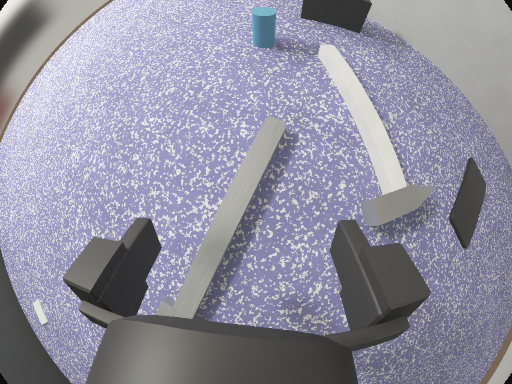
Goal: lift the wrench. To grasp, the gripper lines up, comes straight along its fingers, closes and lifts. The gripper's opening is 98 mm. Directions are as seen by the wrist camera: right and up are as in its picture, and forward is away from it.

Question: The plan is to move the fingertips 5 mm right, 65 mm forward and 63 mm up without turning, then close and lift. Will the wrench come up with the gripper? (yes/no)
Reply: no

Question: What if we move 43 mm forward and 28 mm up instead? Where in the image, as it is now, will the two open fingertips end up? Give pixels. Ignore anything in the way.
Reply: [183, 185] and [311, 185]

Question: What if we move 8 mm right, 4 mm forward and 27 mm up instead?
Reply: [172, 186] and [344, 186]
